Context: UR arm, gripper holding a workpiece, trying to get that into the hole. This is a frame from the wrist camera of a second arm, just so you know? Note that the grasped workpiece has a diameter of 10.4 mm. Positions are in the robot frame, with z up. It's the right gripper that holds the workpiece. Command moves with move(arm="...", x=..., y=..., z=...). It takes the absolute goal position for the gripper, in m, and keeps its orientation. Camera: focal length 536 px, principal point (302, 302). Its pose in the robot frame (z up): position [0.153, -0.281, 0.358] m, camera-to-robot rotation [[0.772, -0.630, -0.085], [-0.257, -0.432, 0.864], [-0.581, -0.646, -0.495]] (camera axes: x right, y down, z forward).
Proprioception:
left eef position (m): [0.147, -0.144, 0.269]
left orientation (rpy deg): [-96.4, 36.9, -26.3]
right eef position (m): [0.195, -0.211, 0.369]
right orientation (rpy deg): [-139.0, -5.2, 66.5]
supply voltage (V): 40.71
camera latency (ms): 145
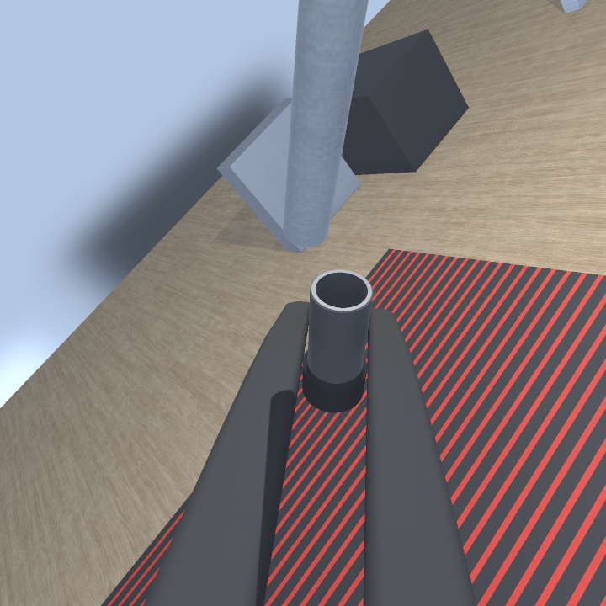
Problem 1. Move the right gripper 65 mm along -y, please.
move(arm="right", x=0.195, y=-0.276, z=0.369)
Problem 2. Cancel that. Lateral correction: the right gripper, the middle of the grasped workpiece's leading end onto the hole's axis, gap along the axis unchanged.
move(arm="right", x=0.207, y=-0.205, z=0.364)
